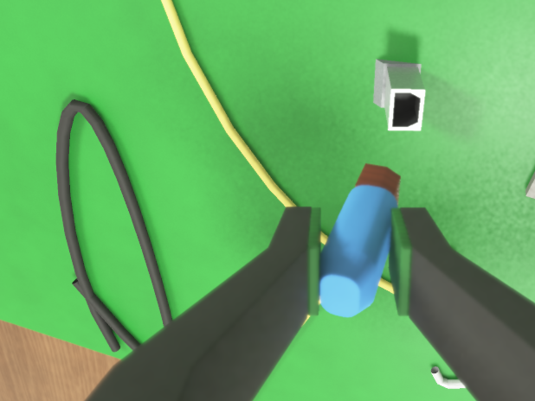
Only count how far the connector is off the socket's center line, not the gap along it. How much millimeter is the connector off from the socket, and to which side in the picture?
13.2 mm to the left
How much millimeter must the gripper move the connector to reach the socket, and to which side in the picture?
13.2 mm to the right
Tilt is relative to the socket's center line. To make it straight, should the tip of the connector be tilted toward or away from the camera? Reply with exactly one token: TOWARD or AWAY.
TOWARD
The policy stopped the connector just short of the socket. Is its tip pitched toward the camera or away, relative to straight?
Its tip is pitched away from the camera.
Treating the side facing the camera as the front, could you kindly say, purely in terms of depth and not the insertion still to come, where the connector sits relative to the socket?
In front of it
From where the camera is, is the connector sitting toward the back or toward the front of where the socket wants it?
front
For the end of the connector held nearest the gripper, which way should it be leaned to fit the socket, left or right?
right
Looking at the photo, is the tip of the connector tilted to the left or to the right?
To the right.
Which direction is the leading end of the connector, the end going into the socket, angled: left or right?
right
